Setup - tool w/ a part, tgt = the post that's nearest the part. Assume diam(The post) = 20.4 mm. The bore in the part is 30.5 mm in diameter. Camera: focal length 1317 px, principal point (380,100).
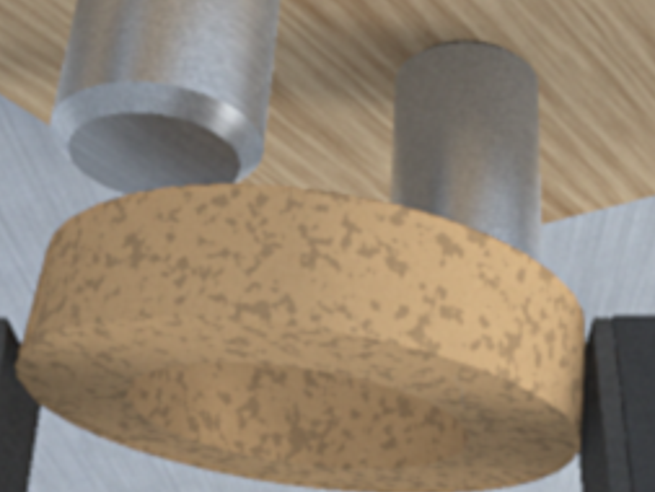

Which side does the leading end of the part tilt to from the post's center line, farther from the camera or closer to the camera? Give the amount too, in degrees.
4° closer
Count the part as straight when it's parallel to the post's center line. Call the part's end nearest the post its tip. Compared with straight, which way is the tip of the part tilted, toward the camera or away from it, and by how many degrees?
Toward the camera, 4°
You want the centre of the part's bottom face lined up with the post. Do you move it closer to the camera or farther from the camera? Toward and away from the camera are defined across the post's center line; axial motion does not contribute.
closer
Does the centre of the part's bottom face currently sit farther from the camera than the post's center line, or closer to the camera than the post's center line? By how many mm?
2.4 mm farther
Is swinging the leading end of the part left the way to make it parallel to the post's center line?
yes
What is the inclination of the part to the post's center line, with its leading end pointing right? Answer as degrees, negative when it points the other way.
4
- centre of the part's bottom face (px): (315,303)
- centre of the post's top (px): (154,158)
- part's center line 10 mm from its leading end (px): (299,409)
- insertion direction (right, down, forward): [0.05, -0.84, 0.55]
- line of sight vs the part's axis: 70°
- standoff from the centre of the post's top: 12.1 mm
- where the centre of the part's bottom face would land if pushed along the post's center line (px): (324,190)
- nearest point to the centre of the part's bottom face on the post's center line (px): (136,274)
